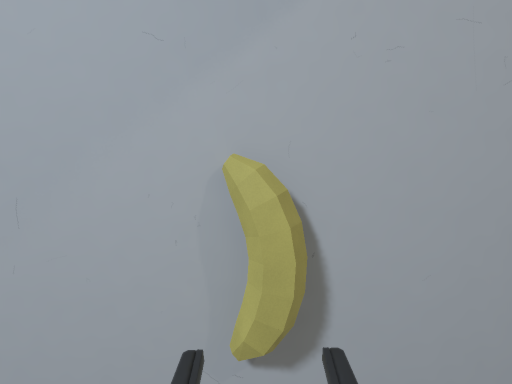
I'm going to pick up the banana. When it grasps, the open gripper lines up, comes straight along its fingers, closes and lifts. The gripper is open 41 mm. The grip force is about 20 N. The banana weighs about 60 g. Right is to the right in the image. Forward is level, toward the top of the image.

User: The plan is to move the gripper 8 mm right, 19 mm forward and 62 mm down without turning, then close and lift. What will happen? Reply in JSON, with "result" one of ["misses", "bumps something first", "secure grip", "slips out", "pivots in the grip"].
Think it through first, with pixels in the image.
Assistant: Open fingertips: (239, 259) and (312, 258)
Their height above the table: 10 mm
Way in: clear.
The fingers overlap it by 21 mm from their tips.
Width at the pads: 32 mm
Once gripped, the pads press on it about 5° from head-on.
Weight: about 60 g
Center of mass: (267, 258)
The pads can hold that.
Answer: {"result": "secure grip"}

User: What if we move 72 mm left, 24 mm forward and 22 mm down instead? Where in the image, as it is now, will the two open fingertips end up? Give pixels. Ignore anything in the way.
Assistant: (48, 268) and (143, 266)

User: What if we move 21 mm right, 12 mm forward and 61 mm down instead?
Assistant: (262, 272) and (336, 271)

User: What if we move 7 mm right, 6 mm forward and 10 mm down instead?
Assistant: (226, 324) and (334, 322)
